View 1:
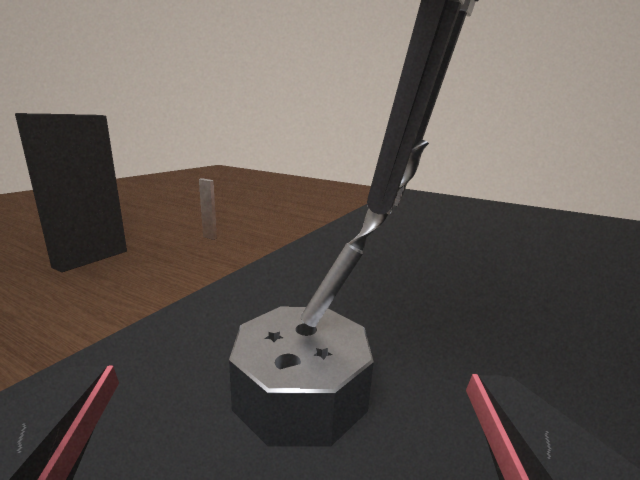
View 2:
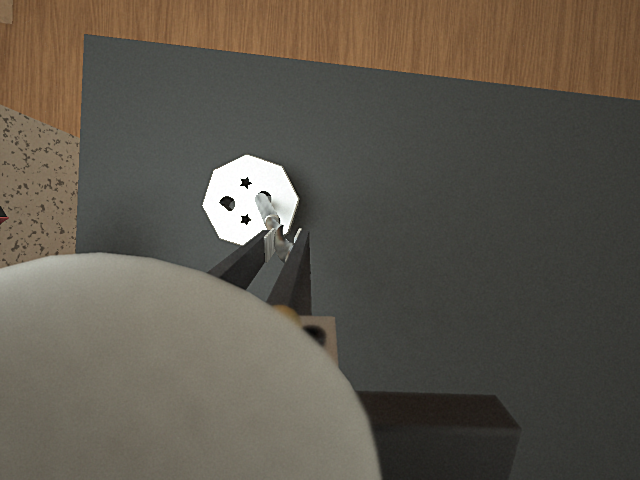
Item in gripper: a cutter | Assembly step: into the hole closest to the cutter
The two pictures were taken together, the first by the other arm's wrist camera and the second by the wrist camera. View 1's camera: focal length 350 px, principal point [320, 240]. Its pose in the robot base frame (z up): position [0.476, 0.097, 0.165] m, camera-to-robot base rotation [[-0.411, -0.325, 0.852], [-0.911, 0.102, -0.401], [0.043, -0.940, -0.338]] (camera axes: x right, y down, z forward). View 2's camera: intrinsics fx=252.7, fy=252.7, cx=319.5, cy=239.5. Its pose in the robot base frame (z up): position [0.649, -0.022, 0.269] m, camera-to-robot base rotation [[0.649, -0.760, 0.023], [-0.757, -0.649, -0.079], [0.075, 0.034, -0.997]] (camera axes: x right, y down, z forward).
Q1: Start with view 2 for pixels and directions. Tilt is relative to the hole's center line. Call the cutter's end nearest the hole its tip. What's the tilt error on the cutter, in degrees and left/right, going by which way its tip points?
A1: 16° left
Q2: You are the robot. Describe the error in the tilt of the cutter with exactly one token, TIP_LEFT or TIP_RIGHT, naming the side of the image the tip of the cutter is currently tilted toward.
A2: TIP_LEFT
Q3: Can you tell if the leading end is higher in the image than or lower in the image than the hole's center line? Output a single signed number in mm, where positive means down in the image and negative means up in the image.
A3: 1.5
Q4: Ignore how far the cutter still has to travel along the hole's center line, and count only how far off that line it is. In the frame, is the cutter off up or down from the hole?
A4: down
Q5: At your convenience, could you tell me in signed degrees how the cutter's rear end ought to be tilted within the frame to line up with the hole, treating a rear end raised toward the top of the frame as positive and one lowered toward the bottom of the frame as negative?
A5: +23°
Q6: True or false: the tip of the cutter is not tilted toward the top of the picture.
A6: False
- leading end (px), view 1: [307, 322]
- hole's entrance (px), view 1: [306, 329]
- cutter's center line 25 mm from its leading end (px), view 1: [328, 289]
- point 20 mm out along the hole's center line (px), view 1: [307, 301]
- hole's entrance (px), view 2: [263, 198]
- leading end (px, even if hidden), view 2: [260, 199]
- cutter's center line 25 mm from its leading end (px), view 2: [265, 208]
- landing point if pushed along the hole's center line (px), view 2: [262, 200]
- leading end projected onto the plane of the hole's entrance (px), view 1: [307, 331]
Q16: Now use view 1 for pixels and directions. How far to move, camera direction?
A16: 2.1 mm away from the camera.
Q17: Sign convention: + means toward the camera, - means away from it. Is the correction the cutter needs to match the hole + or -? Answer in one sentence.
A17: The correction is -.
